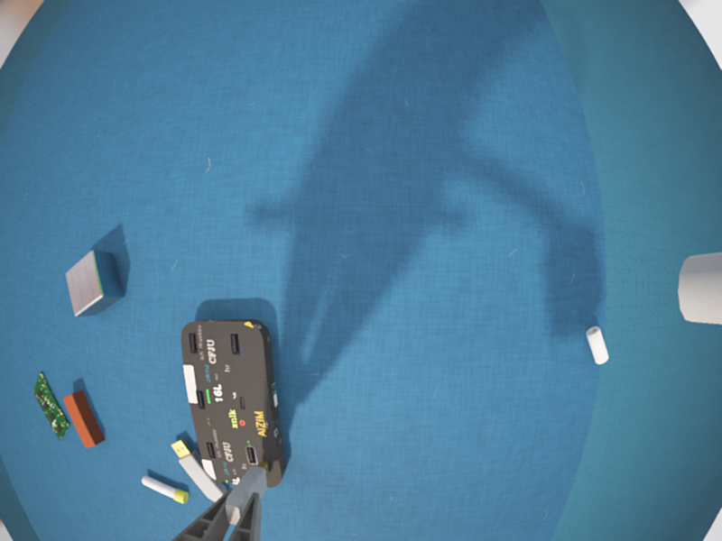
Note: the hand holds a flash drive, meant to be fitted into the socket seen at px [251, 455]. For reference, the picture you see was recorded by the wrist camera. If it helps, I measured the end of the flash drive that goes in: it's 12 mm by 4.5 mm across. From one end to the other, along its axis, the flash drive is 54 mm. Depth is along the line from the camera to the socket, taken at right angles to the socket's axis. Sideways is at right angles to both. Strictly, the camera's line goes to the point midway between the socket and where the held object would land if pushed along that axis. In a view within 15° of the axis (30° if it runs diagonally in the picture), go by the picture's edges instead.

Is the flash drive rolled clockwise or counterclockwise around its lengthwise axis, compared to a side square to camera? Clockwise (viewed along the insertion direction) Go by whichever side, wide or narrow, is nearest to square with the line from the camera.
counterclockwise

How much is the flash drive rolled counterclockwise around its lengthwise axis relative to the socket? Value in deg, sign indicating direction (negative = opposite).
-4

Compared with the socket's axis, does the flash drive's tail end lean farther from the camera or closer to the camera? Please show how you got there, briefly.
Tip at (264, 469)
50 mm back along its center line: (236, 511)
If it were straight, that would be at (237, 519)
The difference has a component of 5.3 px closer to the camera
At about 1.2 px/mm, that's 5.3 / 1.2 = 4.4 mm
Its tail end leans asin(4.4 / 50) = 5° that way, so its tip points farther from the camera
Answer: closer

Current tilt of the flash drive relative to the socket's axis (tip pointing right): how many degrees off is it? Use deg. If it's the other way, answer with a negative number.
3

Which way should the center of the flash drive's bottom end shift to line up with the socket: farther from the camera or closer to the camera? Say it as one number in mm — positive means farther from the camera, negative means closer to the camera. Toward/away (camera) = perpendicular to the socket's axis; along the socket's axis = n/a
-2.6

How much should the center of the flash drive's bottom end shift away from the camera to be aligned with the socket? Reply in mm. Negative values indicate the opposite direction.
-2.6
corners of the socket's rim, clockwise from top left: (246, 446), (253, 447), (256, 463), (249, 463)
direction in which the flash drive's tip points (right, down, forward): [0.00, 0.16, 0.99]
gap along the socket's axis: 2.5 mm
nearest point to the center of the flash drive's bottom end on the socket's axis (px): (250, 457)
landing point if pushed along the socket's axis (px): (265, 467)
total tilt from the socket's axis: 6 degrees
